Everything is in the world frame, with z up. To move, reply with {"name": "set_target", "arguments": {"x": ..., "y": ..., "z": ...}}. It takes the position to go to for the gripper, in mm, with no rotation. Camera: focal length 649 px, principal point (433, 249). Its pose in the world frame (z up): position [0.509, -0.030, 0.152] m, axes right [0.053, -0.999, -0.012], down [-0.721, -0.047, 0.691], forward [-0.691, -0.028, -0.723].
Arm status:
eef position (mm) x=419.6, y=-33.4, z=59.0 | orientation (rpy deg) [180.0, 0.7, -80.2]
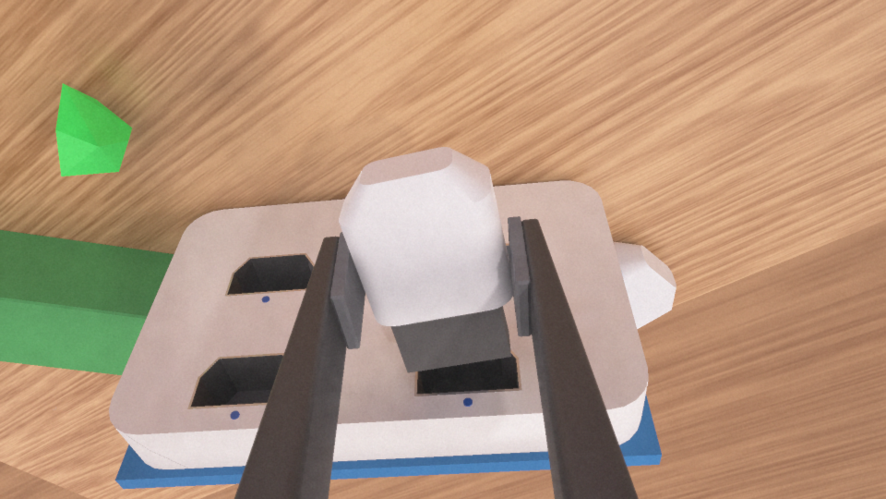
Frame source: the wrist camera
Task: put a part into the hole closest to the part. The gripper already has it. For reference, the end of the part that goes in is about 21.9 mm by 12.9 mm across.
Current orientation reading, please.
[180.0, 0.7, -80.2]

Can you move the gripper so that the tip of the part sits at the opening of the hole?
{"name": "set_target", "arguments": {"x": 411.8, "y": -35.8, "z": 58.9}}
